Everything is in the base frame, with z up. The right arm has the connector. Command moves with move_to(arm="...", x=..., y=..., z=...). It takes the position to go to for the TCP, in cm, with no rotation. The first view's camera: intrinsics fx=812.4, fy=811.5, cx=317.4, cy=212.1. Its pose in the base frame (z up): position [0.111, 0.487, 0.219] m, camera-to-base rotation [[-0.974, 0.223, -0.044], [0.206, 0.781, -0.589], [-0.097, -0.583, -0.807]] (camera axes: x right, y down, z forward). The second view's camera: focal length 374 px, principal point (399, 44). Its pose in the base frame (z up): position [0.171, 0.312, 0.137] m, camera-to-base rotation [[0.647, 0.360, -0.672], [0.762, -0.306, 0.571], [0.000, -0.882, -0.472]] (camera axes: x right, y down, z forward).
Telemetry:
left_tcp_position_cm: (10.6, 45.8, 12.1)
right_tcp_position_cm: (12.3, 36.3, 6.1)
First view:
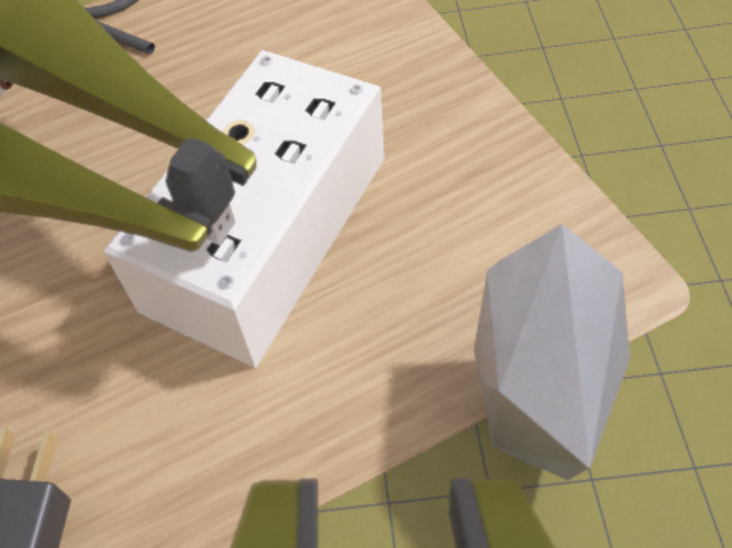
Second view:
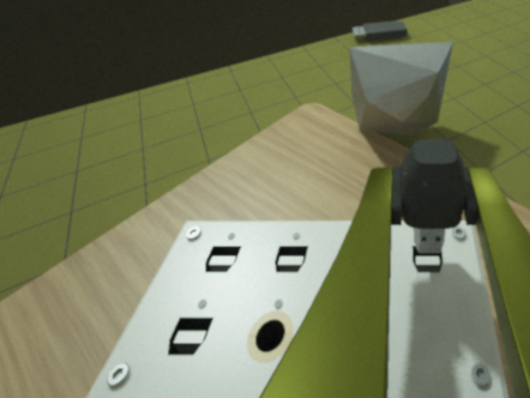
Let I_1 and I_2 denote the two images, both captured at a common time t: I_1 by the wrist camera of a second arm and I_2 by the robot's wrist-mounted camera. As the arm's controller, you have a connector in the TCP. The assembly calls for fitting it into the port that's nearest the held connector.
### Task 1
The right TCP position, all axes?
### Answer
(12.3, 36.3, 6.1)
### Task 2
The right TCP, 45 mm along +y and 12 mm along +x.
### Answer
move_to(arm="right", x=13.5, y=40.8, z=6.1)
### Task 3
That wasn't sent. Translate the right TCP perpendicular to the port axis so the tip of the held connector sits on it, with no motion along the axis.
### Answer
move_to(arm="right", x=12.3, y=36.3, z=6.1)
